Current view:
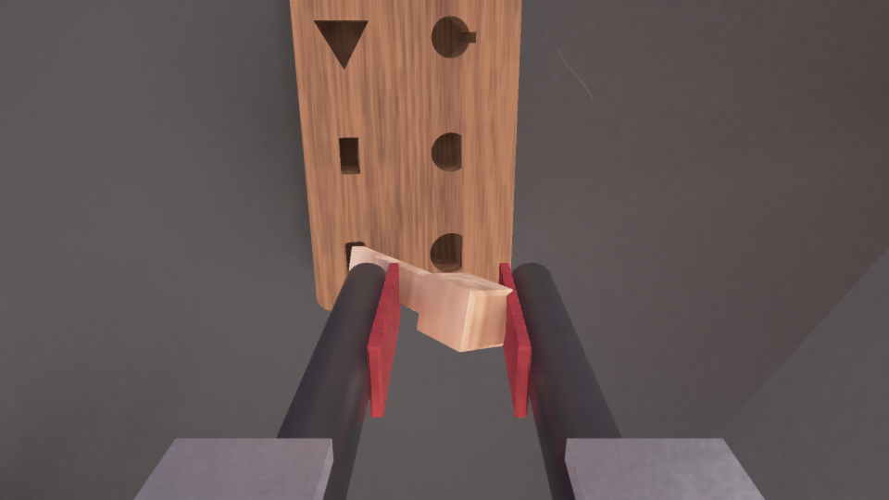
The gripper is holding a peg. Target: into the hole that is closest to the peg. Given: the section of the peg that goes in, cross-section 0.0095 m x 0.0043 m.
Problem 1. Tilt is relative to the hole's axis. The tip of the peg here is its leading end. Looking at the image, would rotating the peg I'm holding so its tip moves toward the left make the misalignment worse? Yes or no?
Yes
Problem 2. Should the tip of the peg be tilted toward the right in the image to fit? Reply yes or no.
yes
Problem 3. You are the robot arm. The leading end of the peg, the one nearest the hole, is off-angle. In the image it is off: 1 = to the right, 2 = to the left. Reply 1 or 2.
2
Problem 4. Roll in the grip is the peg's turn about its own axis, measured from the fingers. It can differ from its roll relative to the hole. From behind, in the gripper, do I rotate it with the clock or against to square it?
against
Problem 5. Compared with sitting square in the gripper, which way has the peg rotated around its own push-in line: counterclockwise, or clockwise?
It has rotated clockwise, by 11.9 degrees.
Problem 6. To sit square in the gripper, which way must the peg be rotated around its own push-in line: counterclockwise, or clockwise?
It must be rotated counterclockwise, by 11.9 degrees.
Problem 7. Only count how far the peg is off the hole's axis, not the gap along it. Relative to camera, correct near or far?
Far
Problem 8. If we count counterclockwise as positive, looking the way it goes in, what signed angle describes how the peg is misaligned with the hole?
-13.4°
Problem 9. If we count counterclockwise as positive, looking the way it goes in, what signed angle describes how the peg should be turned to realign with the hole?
13.4°
